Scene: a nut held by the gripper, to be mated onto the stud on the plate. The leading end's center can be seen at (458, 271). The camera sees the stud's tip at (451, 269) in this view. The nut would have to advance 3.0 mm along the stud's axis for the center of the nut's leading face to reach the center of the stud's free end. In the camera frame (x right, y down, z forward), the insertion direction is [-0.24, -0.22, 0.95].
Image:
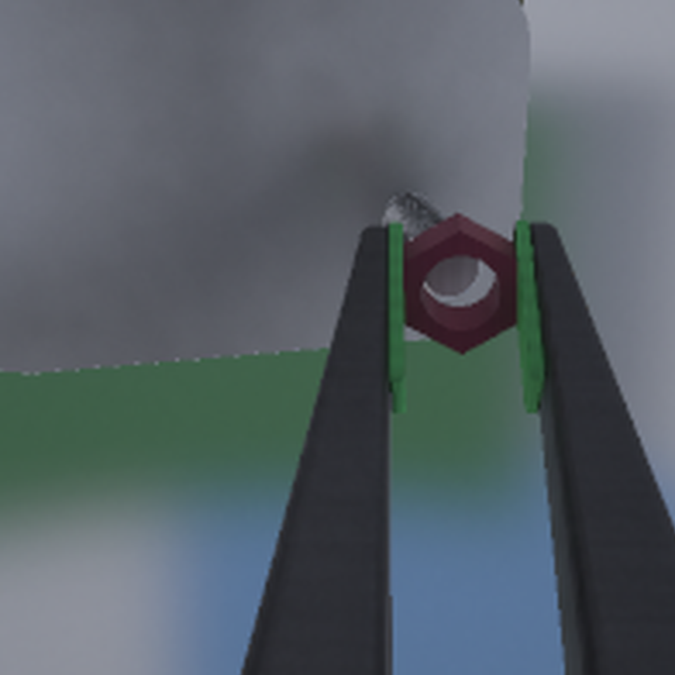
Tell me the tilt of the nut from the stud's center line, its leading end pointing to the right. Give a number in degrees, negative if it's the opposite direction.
16

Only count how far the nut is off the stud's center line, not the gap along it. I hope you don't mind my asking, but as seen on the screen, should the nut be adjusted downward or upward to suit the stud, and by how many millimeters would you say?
Downward, 1 mm

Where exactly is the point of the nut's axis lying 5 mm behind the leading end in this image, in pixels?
(460, 287)

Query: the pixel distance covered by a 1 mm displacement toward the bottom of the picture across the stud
7.7

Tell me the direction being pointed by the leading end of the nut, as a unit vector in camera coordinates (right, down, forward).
[0.03, -0.20, 0.98]

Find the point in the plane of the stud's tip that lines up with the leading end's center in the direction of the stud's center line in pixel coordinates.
(450, 261)

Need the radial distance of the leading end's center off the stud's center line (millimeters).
1

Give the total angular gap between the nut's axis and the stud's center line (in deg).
16
